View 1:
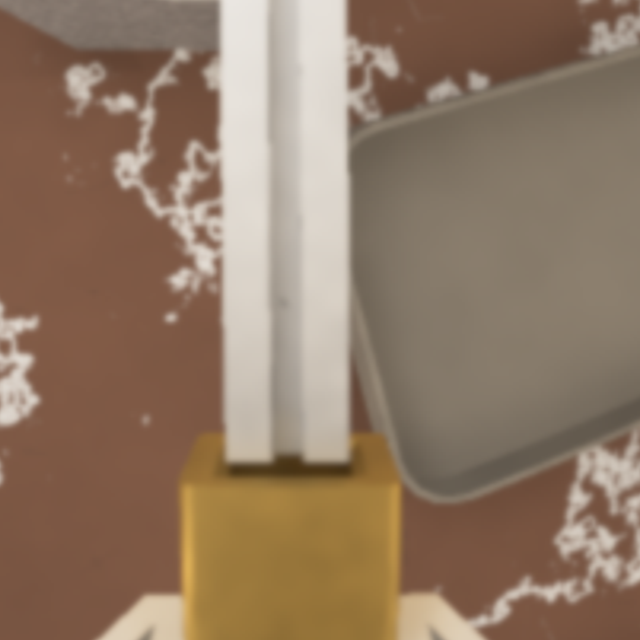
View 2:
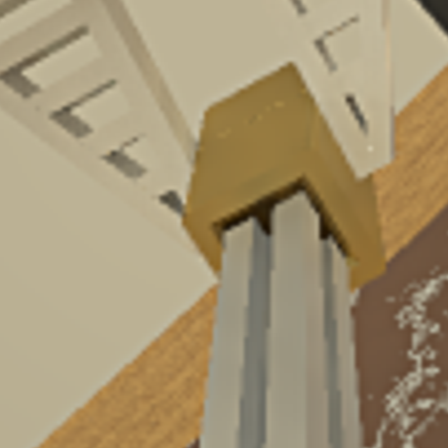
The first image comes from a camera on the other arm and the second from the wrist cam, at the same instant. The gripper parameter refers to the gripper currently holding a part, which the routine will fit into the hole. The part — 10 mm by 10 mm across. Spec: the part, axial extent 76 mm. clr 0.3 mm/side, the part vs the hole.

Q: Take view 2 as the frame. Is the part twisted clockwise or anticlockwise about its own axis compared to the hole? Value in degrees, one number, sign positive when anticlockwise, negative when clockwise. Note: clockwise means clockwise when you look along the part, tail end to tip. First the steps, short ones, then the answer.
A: Across its tip, its midline runs from (247, 267) to (325, 227)
Matched to the hole, that would run from (247, 267) to (325, 227)
So it's rolled about 0°
=> 0
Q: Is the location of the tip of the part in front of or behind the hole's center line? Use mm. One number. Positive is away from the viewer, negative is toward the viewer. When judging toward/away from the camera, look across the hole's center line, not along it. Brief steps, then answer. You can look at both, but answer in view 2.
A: View 2: tip at (286, 247), hole at (284, 244)
View 1: tip at (288, 446), hole at (290, 457)
Let g be the gap along the axis, d the offset away from view 2's camera, and s the offset to the right in view 2
s ≈ 0.2 mm
In view 2 it looks 0.3 mm out along the axis: 0.41 g + 0.91 d = 0.3
In view 1 it looks 0.9 mm out along the axis: 0.96 g + 0.22 d + 0.14 s = 0.9
Solving: g = 0.9 mm, d = -0.1 mm
=> -0.1
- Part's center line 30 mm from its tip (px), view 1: (284, 97)
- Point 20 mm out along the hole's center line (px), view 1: (289, 227)
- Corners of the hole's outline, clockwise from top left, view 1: (233, 442), (348, 441), (355, 473), (225, 473)
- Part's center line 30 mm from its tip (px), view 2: (284, 381)
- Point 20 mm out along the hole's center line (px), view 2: (282, 327)
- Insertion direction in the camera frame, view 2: [0.03, -0.26, 0.96]
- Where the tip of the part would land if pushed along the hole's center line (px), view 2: (286, 243)
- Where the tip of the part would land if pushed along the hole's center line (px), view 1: (288, 457)
